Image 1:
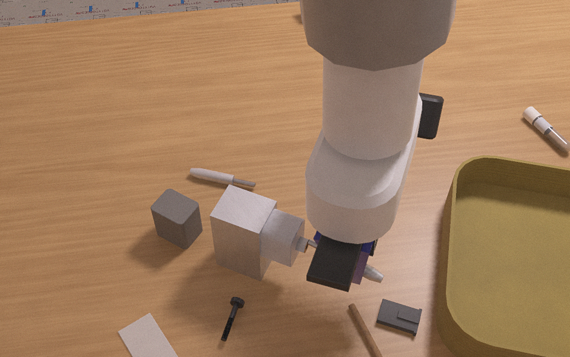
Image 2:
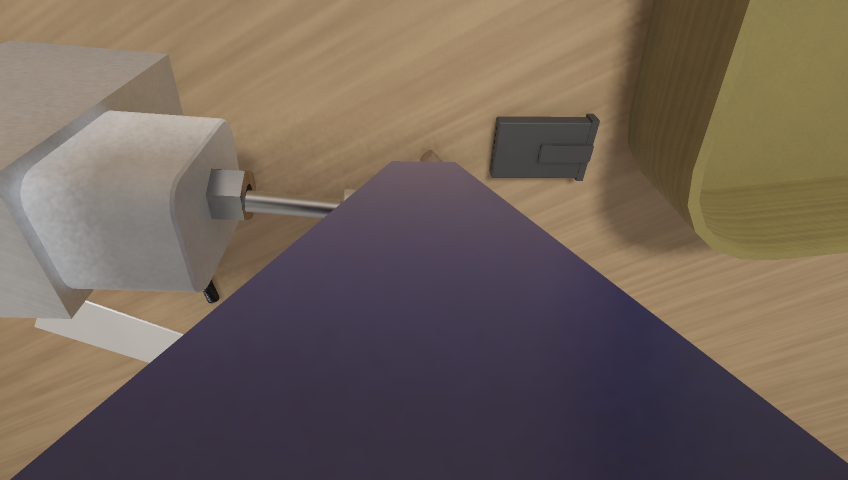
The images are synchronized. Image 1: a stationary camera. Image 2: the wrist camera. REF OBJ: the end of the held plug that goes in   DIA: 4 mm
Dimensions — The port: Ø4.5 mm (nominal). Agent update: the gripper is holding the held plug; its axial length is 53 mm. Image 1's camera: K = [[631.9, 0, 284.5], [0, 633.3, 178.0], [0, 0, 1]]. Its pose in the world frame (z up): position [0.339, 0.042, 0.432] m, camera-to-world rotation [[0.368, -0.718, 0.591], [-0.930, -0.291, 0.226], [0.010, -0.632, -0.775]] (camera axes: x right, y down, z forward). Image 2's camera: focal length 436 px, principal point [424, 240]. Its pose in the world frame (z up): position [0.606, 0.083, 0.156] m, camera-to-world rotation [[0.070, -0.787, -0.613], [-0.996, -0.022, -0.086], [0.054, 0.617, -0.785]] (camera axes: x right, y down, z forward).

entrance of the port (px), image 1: [306, 246]
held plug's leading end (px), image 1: [308, 241]
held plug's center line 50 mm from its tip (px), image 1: [377, 276]
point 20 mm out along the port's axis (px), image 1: [335, 256]
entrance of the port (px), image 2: [248, 195]
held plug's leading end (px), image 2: [243, 200]
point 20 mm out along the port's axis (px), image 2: [353, 201]
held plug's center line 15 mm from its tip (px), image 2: [326, 209]
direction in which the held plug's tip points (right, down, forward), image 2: [-0.97, -0.09, -0.22]
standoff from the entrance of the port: 0 mm
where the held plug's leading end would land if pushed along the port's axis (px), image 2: [241, 200]
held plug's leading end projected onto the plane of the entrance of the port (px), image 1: [307, 241]
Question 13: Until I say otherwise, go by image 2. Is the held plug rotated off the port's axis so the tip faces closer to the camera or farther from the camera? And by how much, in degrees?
closer, 6°
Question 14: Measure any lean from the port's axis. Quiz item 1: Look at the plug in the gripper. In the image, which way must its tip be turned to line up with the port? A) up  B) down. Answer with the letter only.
B
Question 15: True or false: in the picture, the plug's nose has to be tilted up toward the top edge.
False
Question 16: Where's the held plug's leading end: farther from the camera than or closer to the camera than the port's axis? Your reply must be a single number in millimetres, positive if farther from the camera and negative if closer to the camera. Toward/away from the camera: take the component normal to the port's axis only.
-4
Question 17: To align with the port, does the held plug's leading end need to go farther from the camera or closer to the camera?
farther
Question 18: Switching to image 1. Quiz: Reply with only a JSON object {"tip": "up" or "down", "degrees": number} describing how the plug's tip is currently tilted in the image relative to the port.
{"tip": "up", "degrees": 7}
